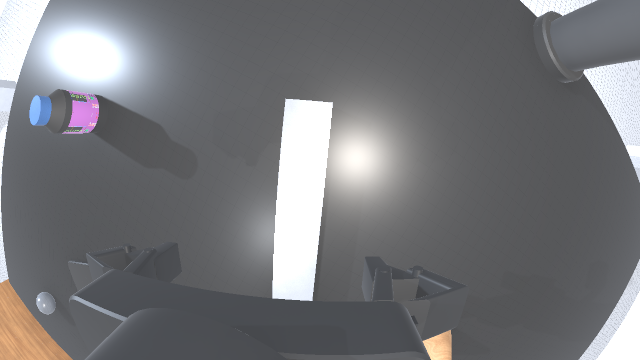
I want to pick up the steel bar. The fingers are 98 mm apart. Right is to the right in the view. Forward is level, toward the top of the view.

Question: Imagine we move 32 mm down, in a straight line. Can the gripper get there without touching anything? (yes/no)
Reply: yes
